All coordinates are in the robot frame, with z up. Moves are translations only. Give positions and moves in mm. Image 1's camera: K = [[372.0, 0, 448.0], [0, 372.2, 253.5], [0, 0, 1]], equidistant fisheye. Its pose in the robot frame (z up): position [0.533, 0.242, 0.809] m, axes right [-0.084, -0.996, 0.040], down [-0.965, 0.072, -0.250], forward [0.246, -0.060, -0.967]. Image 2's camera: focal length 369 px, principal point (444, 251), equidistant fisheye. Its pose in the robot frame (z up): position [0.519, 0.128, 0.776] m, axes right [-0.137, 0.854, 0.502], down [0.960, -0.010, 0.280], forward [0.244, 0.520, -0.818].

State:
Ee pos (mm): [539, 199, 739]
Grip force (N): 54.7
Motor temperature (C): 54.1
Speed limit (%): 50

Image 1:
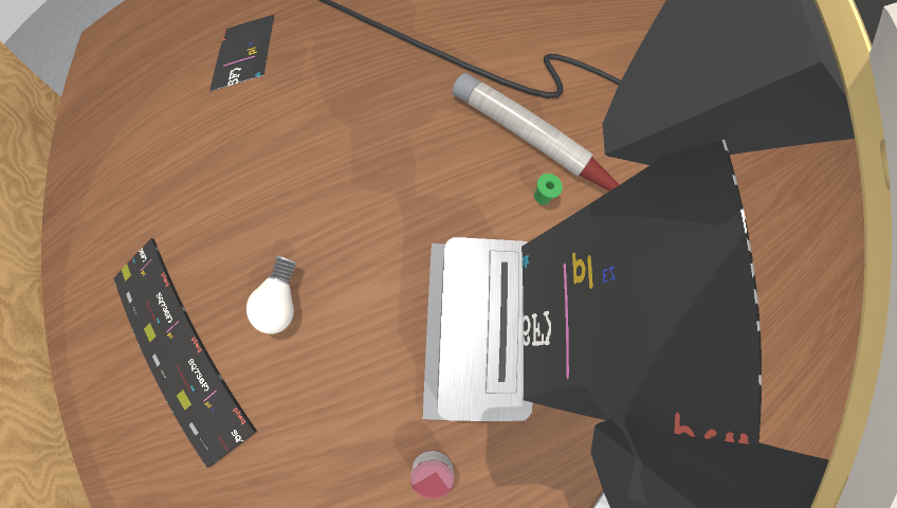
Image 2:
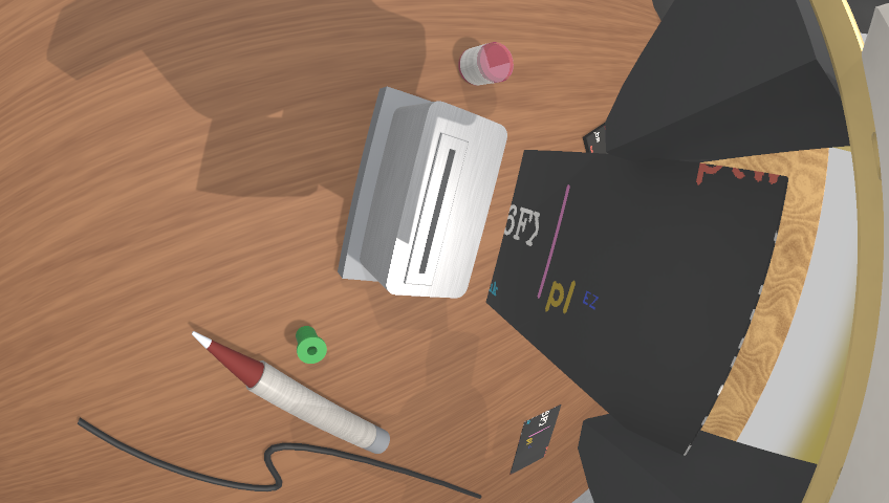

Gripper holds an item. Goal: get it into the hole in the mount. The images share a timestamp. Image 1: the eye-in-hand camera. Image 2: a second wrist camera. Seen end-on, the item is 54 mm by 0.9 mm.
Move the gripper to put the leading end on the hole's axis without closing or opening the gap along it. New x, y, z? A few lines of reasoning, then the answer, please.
Now at [539, 199, 739]
Move by [4, -1, 0]
x: 539 + 4 = 543
y: 199 - 1 = 198
z: 739 + 0 = 739
Final answer: [543, 198, 739]
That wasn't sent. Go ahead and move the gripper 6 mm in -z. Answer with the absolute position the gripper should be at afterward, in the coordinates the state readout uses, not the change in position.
[539, 199, 733]
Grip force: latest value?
54.7 N
